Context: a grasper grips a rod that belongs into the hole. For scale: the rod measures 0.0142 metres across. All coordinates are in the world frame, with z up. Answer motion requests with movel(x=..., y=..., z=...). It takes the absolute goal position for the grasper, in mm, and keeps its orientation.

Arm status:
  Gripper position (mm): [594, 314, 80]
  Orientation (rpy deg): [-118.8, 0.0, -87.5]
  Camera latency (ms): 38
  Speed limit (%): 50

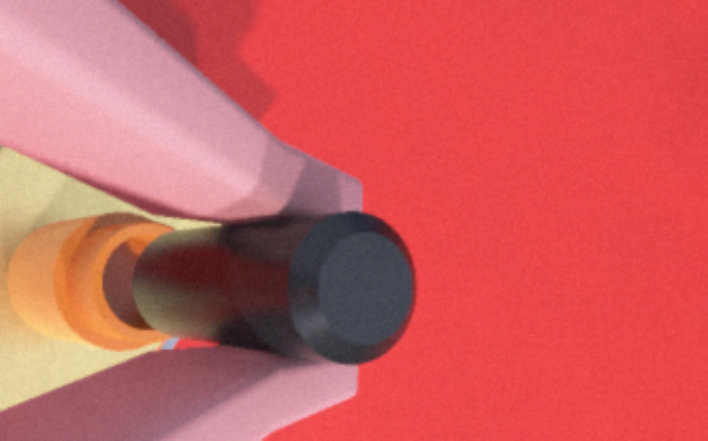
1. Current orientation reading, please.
[-118.8, 0.0, -87.5]
